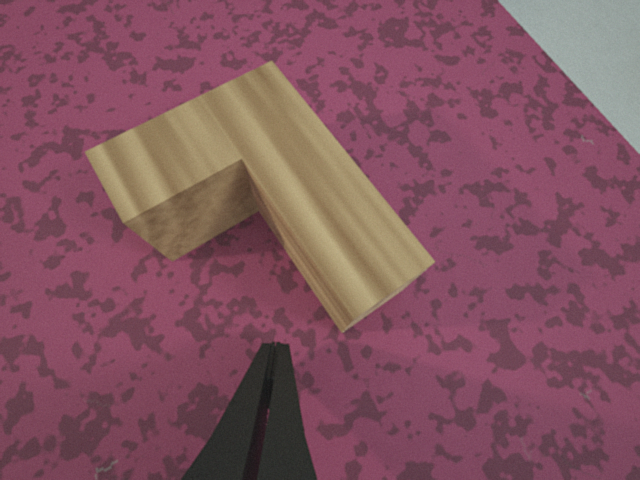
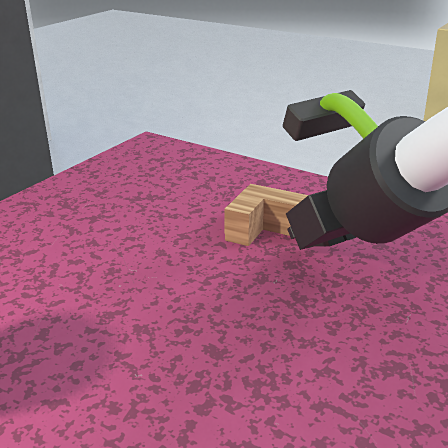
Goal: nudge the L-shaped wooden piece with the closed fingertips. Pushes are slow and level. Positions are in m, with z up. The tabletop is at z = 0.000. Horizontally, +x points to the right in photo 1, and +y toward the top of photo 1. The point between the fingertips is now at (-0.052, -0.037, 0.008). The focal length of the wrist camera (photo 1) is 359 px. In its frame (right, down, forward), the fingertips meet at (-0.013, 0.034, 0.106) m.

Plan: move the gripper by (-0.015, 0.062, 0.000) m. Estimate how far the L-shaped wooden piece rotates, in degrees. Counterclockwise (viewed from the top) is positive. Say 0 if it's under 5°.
-19
